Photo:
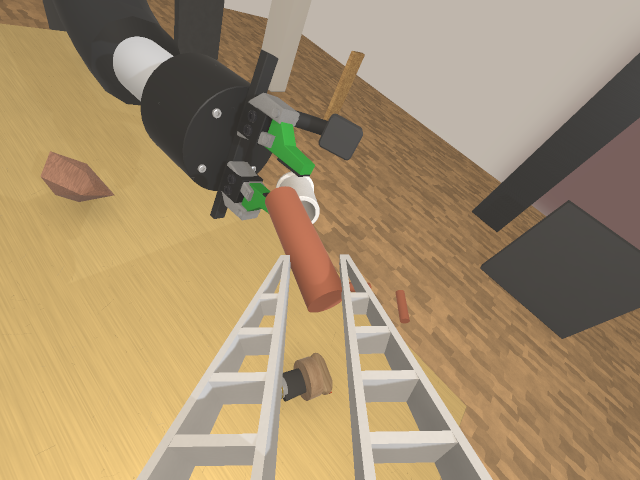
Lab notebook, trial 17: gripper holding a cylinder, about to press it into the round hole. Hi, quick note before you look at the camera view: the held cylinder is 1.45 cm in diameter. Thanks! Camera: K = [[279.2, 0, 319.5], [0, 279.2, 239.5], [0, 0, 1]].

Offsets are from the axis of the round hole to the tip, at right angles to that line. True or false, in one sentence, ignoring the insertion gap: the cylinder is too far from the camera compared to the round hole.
False, it is not too far from the camera.
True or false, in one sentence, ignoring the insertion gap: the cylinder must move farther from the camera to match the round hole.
True, it must move farther from the camera.
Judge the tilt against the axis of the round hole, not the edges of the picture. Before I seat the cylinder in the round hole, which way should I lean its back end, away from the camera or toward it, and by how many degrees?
Toward the camera, by 18 degrees.
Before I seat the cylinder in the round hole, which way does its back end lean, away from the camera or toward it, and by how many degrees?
Away from the camera, by 18 degrees.
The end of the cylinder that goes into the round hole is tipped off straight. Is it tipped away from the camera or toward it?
toward
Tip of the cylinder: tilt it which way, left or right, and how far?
10° to the right
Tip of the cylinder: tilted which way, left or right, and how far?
10° to the left
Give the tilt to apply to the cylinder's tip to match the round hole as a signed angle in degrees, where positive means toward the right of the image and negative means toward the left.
+10°
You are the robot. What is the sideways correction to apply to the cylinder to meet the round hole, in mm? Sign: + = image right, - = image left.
+8 mm
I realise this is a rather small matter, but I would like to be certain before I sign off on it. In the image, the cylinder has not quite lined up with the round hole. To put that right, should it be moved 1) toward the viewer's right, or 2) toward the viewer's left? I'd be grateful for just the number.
1
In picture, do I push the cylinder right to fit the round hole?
Yes
